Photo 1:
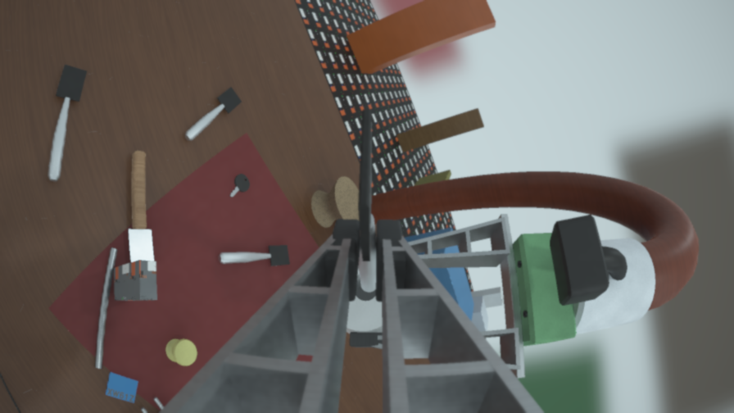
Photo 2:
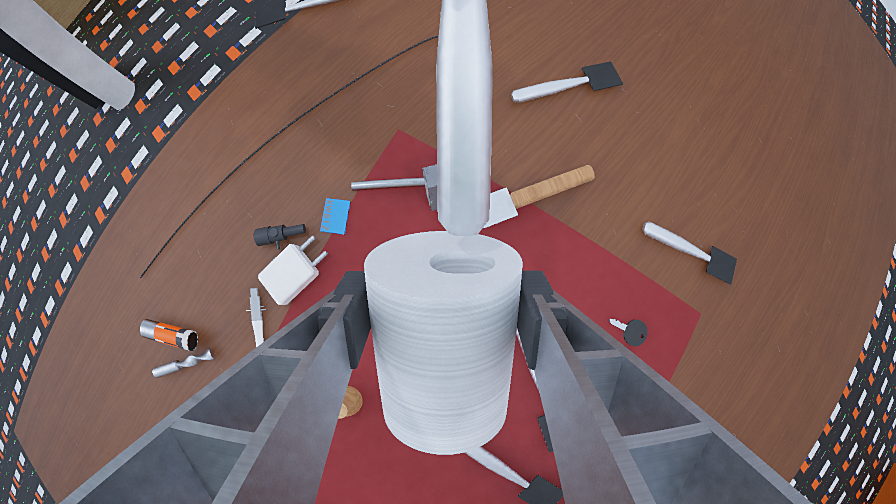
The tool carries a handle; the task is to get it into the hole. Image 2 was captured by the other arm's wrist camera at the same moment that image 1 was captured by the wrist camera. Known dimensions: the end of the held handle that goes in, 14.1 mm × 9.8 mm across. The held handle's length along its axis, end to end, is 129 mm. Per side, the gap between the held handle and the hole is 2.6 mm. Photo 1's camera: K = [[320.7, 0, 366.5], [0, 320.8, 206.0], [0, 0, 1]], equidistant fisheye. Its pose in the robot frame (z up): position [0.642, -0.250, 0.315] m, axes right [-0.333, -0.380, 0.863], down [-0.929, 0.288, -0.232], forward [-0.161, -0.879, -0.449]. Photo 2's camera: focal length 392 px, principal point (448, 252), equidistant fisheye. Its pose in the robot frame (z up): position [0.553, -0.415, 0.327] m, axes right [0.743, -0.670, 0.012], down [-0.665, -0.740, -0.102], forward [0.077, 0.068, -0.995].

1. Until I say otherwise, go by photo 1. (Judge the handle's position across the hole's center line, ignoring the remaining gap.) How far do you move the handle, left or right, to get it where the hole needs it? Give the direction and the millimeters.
2.1 mm left
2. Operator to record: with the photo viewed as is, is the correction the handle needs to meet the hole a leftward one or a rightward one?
Leftward
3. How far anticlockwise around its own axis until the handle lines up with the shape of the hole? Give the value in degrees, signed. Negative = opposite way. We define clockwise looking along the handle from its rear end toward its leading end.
0
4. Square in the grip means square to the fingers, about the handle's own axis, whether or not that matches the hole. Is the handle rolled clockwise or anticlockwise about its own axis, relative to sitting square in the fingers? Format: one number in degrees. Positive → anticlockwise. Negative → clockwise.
0
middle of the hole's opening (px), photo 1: (365, 286)
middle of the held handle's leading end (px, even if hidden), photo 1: (369, 282)
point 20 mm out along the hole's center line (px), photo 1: (365, 278)
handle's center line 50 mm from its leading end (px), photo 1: (368, 256)
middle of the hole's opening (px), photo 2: (462, 261)
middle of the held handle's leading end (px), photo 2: (463, 232)
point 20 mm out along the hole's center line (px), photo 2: (463, 195)
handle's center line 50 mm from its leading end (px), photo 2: (464, 45)
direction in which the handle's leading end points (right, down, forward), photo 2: [0.00, 0.92, 0.40]
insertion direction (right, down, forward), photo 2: [0.00, 0.92, 0.40]
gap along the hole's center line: 10.1 mm
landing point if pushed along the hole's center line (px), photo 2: (463, 264)
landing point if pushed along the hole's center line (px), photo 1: (369, 286)
